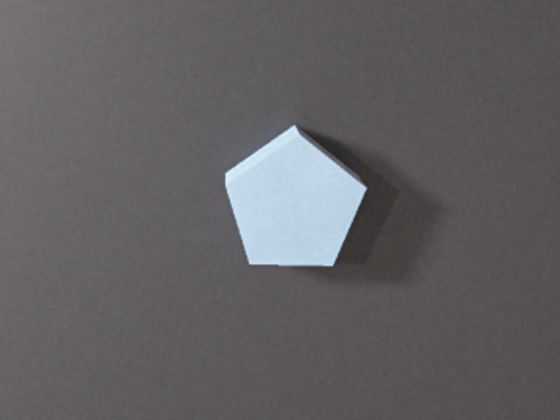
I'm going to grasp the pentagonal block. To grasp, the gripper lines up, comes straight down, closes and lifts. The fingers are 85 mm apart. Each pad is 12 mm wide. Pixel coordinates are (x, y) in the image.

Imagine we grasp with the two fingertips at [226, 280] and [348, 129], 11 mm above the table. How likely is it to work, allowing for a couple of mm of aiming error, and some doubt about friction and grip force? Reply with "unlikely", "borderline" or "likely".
likely
